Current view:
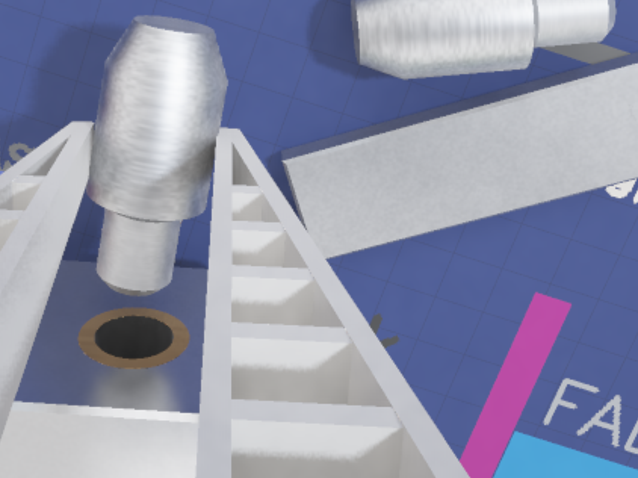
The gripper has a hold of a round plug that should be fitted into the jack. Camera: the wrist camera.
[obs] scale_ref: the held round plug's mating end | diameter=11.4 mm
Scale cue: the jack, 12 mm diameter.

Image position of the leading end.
(132, 283)
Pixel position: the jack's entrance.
(134, 336)
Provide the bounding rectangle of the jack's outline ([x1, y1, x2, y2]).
[94, 315, 173, 359]
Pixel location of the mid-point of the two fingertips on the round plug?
(155, 144)
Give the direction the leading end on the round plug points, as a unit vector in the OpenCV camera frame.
[-0.16, 0.97, 0.17]
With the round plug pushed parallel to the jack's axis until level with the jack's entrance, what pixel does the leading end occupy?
(131, 332)
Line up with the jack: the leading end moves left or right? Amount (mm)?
0 mm
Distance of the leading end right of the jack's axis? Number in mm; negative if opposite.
0
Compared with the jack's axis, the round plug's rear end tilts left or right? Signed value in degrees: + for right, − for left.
8
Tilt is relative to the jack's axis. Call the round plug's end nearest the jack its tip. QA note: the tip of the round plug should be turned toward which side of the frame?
Right
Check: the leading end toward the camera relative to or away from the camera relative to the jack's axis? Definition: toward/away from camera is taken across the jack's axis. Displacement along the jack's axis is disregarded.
Away
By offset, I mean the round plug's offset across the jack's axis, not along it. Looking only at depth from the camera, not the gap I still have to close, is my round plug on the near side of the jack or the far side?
It's on the far side.
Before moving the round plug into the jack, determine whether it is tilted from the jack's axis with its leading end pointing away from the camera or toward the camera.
Toward
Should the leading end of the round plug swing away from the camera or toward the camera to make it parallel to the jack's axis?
Away
